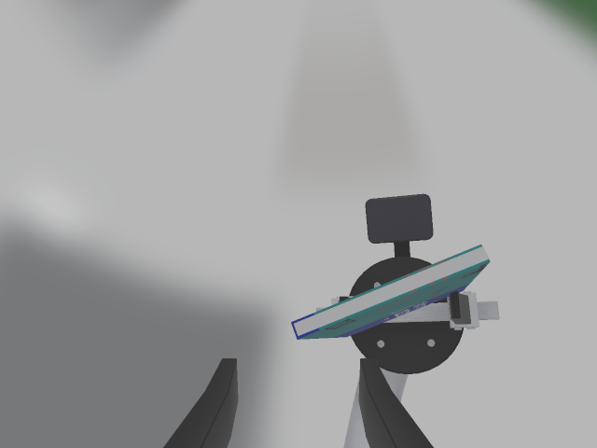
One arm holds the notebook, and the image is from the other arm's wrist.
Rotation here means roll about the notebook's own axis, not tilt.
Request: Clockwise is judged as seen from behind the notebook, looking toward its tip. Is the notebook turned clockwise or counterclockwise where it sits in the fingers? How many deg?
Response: Clockwise, 19.5 deg
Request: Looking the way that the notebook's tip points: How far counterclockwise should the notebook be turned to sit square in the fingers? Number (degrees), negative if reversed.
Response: 19.5
